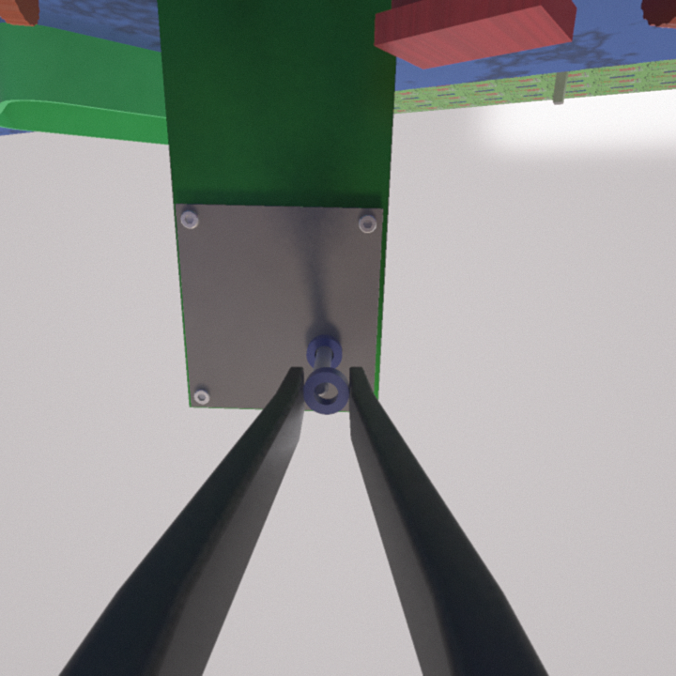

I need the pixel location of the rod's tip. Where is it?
(319, 388)
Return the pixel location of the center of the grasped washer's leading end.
(327, 387)
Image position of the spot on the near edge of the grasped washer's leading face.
(330, 366)
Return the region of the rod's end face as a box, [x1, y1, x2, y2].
[312, 382, 325, 394]
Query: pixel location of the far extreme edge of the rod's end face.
(318, 394)
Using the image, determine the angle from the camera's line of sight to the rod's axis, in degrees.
23
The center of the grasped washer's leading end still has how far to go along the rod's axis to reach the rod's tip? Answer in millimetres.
2.1 mm
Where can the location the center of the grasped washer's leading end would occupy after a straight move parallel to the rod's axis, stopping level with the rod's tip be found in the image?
(327, 385)
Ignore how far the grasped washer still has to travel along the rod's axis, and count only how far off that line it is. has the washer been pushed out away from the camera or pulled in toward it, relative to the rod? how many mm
pulled in toward the camera, 1.6 mm
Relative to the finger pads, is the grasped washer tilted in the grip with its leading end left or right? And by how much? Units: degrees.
4 degrees right
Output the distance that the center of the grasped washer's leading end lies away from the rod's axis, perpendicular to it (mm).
3.0
